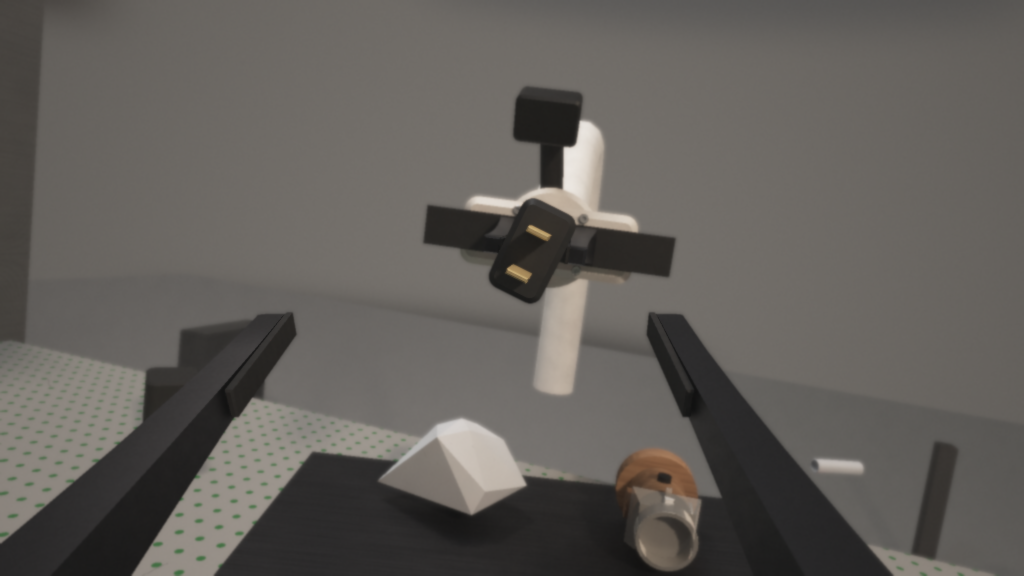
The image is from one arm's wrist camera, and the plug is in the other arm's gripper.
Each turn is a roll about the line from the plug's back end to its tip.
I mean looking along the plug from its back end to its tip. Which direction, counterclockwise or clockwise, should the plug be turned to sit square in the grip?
clockwise
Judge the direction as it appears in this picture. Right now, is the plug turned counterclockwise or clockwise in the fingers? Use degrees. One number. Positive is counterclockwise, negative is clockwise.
-19
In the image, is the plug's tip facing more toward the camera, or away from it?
toward
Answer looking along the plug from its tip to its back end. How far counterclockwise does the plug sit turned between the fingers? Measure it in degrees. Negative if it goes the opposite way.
-19
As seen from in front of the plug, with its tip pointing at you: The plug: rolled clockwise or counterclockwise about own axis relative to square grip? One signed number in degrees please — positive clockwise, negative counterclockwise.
+19
